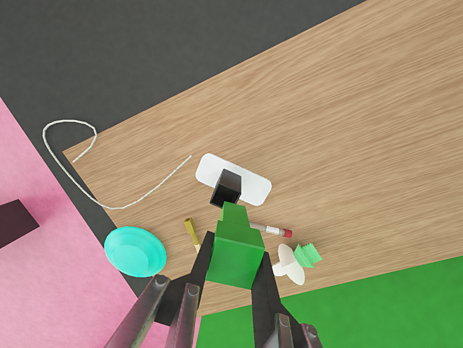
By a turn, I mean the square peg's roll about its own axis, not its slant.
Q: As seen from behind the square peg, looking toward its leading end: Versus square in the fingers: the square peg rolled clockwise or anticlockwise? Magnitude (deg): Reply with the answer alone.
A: 7.1° anticlockwise
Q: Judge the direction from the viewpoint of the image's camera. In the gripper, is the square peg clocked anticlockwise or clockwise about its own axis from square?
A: anticlockwise
